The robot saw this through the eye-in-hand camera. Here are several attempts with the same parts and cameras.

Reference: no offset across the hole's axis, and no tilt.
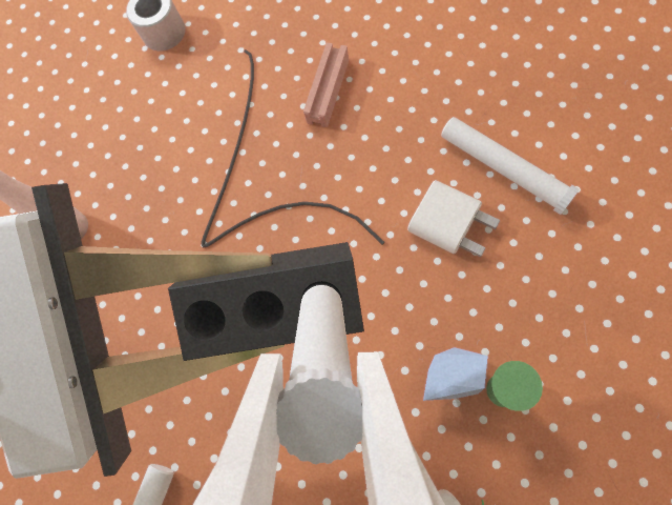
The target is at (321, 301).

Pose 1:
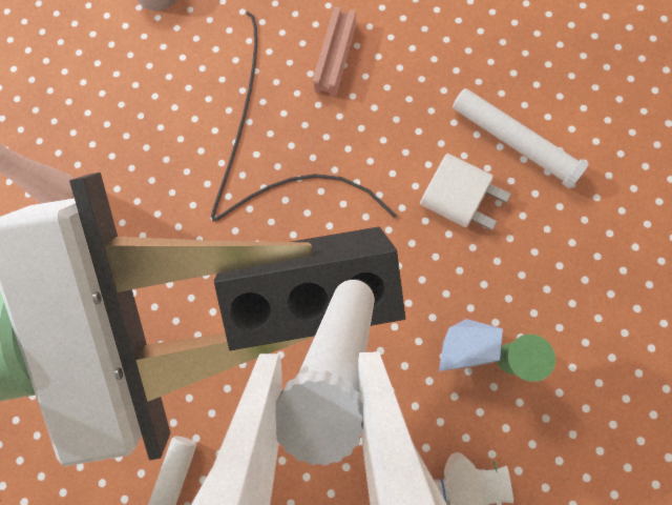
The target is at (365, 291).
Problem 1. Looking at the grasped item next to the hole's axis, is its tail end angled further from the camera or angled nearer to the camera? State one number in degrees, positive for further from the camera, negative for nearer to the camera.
-7.5
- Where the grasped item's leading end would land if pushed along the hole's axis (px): (351, 290)

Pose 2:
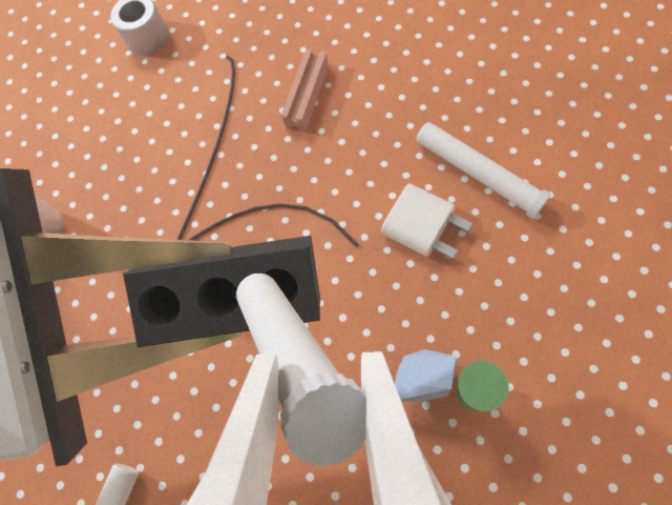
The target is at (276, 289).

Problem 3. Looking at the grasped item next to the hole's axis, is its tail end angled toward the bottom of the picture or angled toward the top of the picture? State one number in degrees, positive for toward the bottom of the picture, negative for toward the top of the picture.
6.2
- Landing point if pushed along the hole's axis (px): (259, 288)

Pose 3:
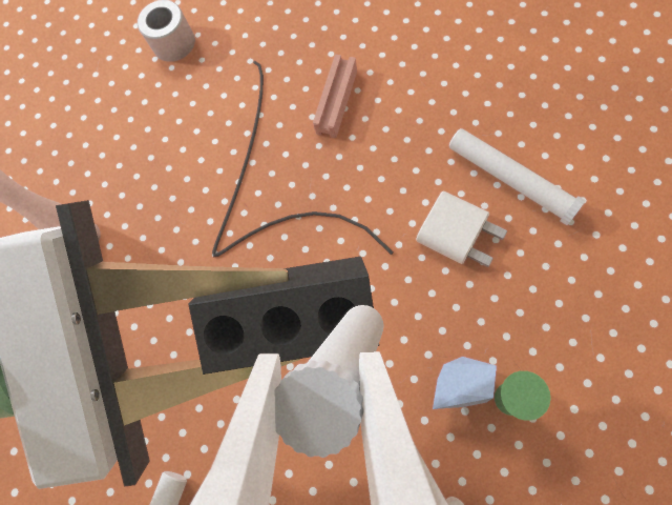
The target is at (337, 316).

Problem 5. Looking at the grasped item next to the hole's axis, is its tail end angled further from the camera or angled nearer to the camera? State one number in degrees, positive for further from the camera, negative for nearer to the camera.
-7.6
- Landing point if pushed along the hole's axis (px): (361, 317)

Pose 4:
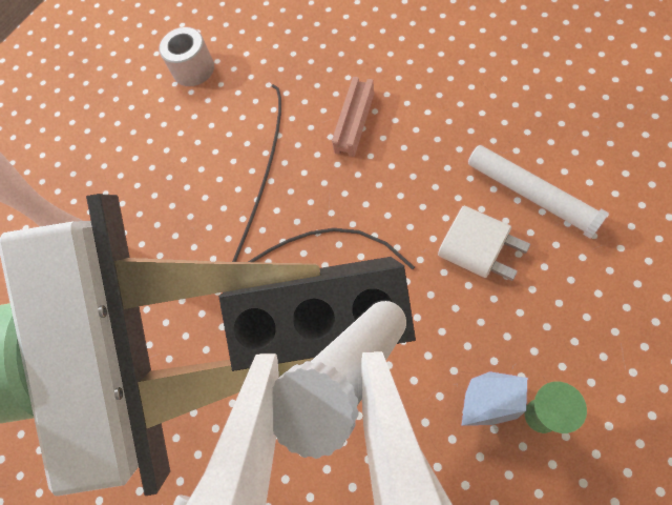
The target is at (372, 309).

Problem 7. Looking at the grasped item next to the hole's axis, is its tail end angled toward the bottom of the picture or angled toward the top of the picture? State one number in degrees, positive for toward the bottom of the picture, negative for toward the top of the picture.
0.7
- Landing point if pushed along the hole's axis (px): (384, 318)

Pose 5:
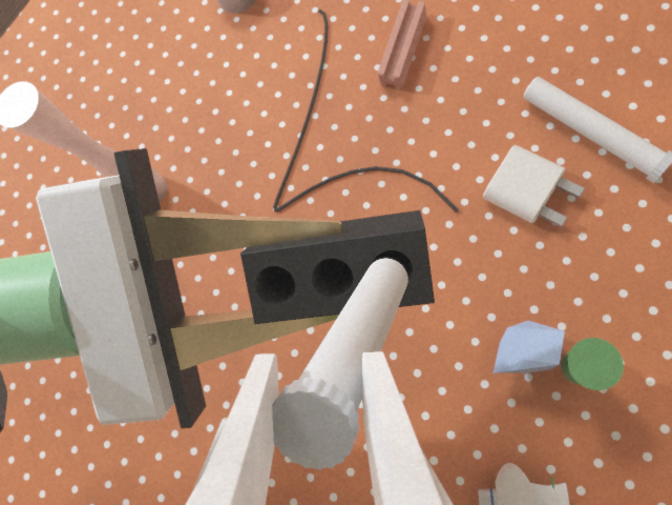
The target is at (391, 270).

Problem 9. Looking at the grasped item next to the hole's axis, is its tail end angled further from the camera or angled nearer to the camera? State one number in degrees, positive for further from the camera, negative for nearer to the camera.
5.0
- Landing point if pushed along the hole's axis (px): (387, 272)

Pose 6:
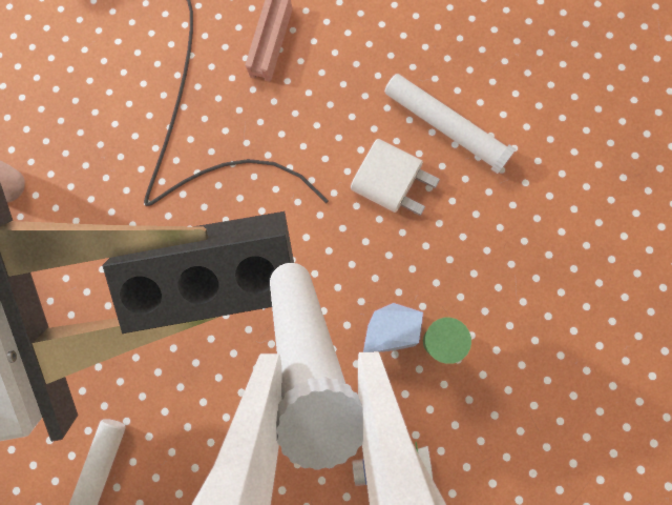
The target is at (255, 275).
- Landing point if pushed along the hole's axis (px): (290, 268)

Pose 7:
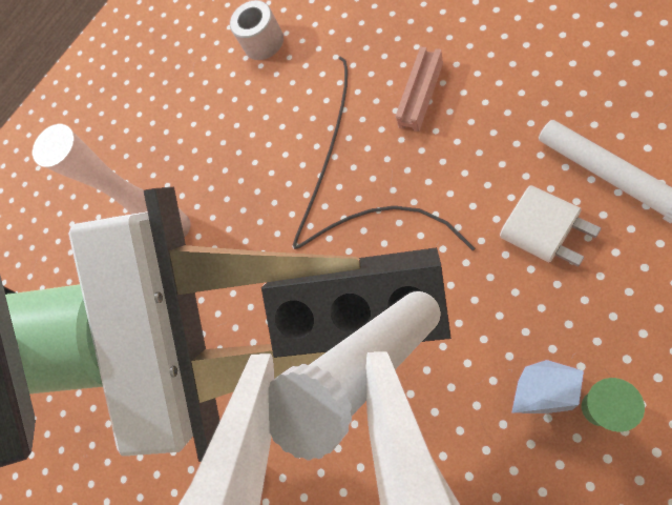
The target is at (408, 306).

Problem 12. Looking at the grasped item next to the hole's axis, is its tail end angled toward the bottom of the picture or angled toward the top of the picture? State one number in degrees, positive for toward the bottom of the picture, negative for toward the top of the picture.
-0.5
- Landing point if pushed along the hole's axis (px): (419, 304)
